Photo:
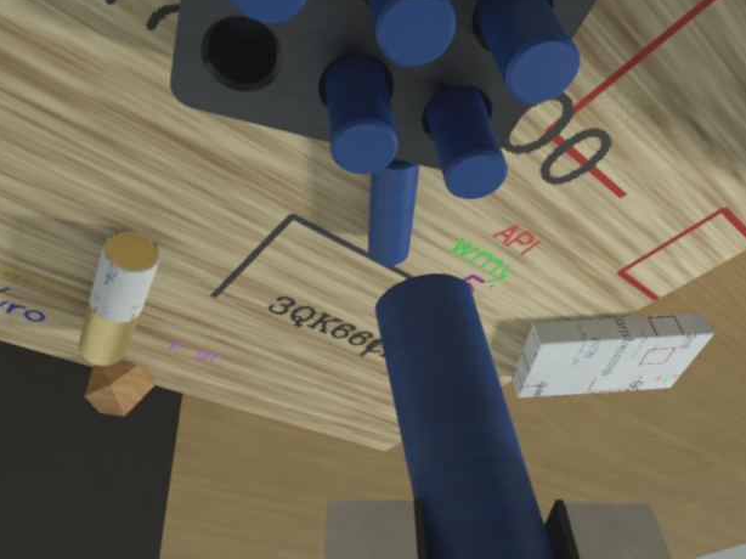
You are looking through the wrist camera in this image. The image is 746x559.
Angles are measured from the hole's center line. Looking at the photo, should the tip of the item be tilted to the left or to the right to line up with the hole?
To the right.
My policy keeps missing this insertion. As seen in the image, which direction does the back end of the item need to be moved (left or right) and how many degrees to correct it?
Left, 6 degrees
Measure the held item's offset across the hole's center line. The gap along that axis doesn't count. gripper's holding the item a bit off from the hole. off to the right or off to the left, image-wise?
to the right
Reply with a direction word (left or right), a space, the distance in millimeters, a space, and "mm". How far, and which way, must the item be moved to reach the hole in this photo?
left 36.1 mm
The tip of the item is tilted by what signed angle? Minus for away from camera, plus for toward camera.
+10°
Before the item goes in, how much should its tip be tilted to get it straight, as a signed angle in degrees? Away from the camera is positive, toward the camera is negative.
+10°
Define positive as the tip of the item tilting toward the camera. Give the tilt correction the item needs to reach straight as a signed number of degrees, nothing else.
-10
